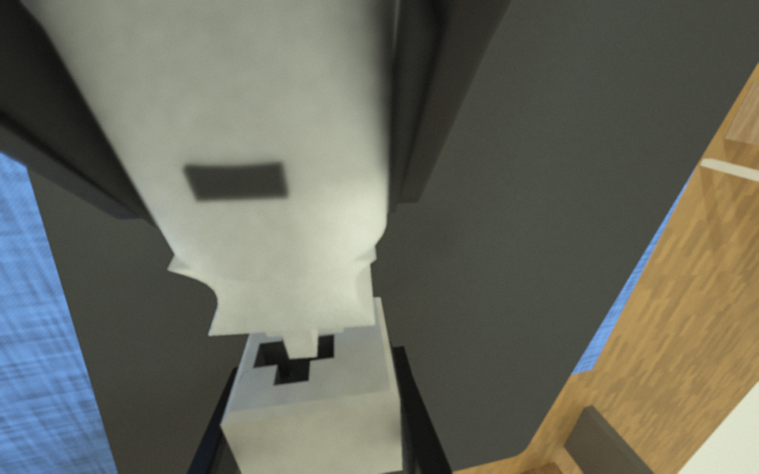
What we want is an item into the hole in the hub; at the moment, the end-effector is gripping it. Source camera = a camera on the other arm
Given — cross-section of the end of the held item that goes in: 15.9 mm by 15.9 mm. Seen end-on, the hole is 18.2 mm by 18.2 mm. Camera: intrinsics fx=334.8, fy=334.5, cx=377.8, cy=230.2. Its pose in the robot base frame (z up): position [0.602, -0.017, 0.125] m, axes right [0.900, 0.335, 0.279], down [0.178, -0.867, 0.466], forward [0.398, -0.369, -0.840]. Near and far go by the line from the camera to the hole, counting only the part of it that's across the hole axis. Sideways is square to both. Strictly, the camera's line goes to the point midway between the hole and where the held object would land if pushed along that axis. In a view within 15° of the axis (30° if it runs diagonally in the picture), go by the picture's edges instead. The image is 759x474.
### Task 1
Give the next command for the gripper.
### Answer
Tilt the item's rear end 16° farther from the camera, pivoting on its leading end. Turn it 2° counterclockwise, as seen from its rear end. Shift the item 4 mm left and 3 mm farther from the camera. Then push it straight in.

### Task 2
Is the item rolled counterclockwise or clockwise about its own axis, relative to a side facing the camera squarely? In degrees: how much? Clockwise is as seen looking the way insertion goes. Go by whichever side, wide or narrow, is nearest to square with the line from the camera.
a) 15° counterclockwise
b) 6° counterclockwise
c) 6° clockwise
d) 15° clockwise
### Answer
d

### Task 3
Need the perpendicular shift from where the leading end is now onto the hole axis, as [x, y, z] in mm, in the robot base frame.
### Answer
[-3.4, -1.6, -2.9]

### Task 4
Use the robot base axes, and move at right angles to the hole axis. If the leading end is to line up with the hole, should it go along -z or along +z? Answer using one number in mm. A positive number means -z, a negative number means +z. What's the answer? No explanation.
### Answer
3

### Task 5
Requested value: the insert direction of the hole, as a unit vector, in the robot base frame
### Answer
[0.39, -0.92, 0.04]

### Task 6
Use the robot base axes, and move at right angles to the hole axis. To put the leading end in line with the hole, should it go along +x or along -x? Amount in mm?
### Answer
3 mm -x

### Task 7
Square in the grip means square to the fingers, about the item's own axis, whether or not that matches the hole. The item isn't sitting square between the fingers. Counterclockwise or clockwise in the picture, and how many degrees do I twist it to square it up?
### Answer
Counterclockwise, 2°

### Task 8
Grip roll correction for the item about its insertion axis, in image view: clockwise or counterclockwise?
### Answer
counterclockwise
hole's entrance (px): (295, 350)
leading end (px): (306, 324)
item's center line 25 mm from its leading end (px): (287, 242)
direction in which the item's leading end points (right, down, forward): [-0.02, 0.74, 0.68]
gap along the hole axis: 9 mm
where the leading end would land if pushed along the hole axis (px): (313, 355)
